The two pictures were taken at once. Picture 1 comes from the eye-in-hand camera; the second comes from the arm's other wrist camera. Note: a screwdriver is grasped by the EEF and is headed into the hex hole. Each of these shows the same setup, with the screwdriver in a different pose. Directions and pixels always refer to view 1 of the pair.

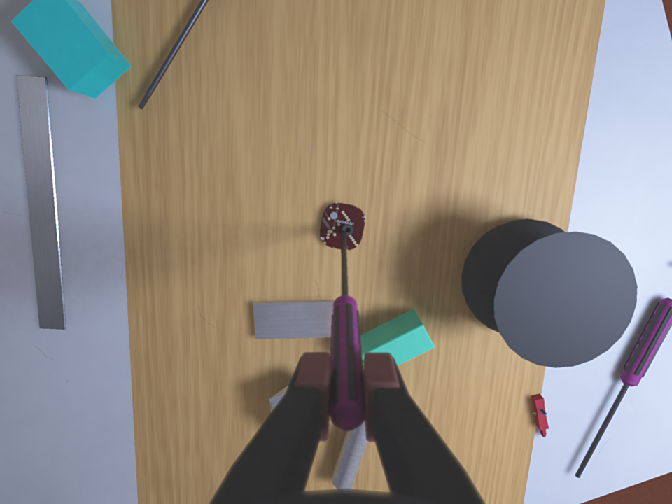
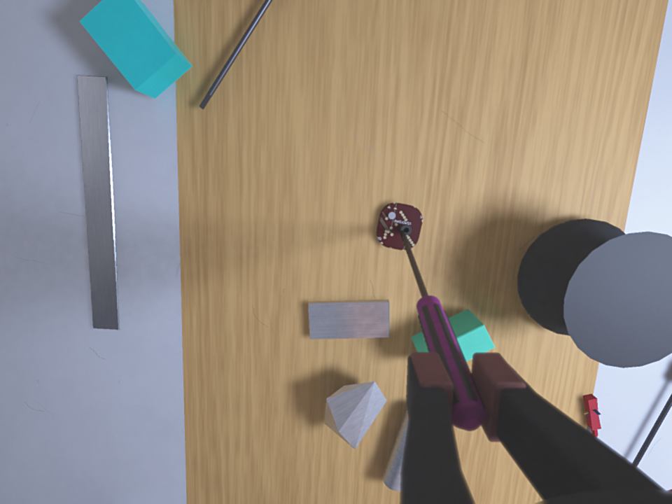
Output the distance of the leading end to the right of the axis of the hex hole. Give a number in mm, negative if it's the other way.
-3.0

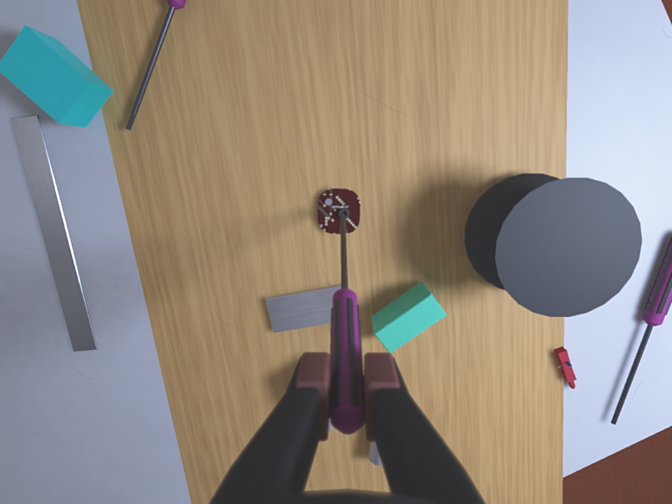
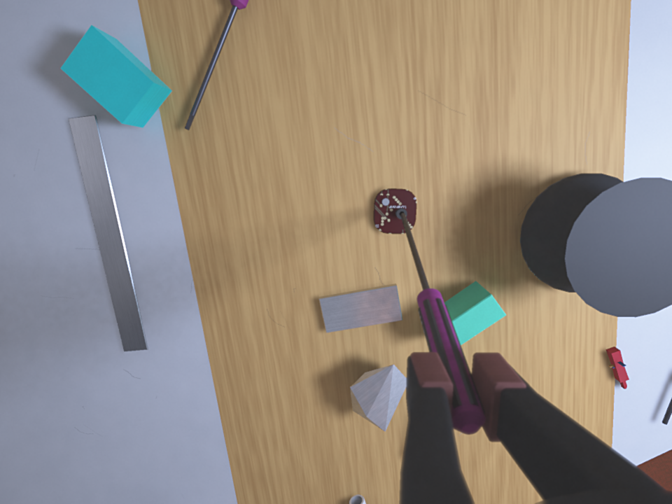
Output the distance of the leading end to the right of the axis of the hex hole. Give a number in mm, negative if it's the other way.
-0.9

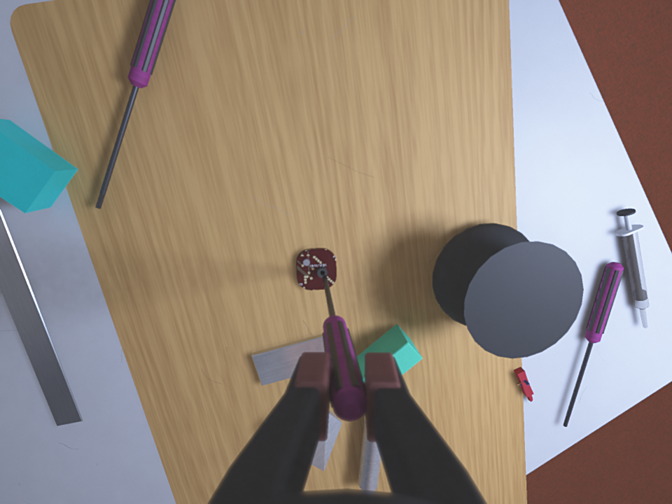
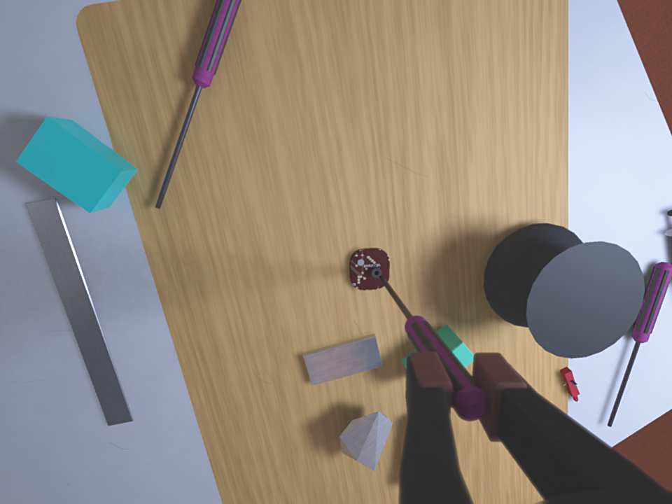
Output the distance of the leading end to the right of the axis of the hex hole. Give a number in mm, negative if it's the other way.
1.0

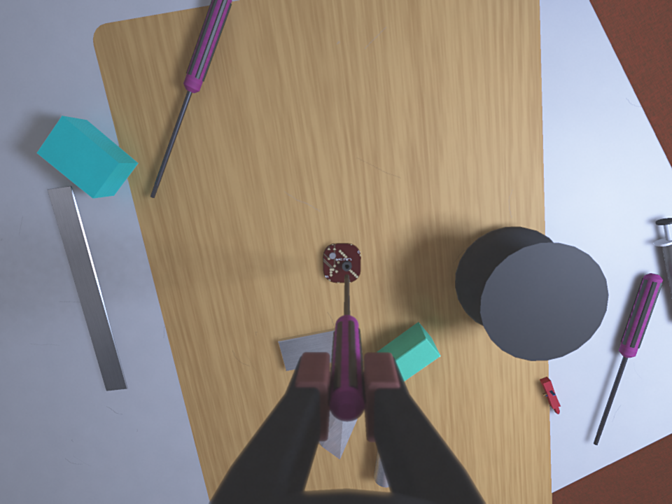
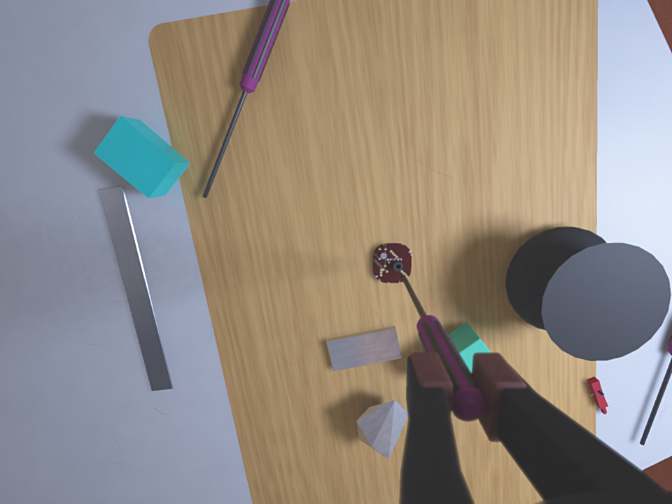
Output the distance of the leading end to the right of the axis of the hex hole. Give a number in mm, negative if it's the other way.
0.0

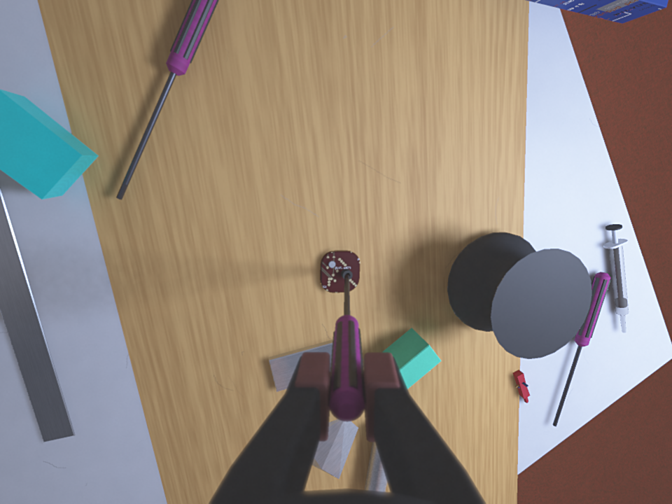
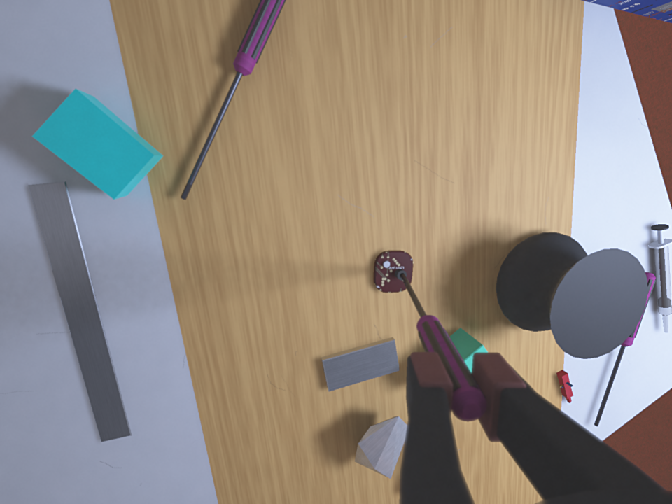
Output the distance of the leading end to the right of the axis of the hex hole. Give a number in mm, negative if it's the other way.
-2.9

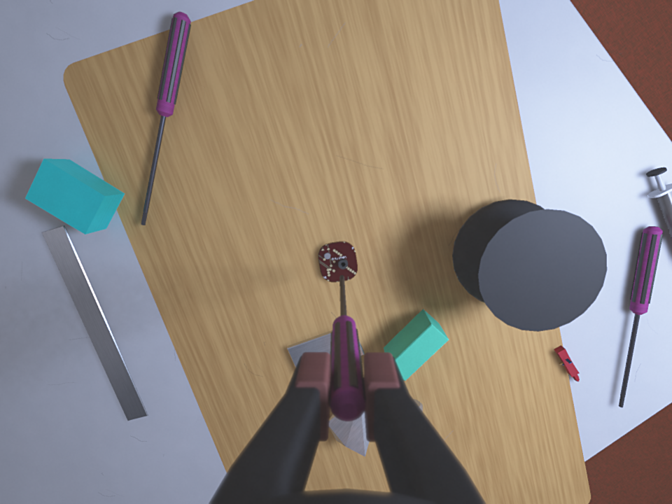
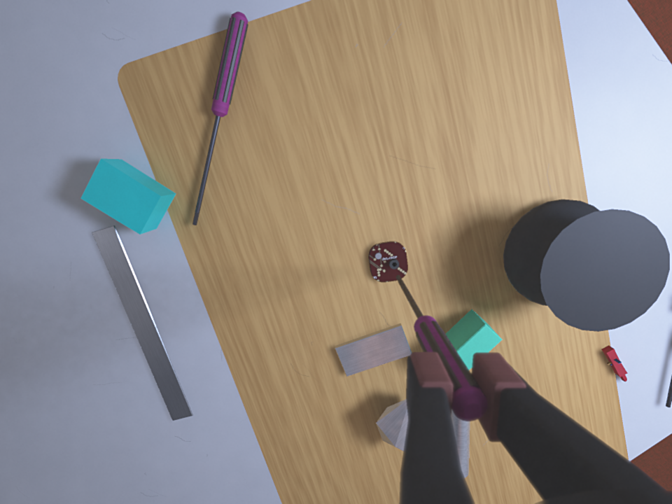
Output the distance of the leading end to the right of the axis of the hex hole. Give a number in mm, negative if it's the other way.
-0.8
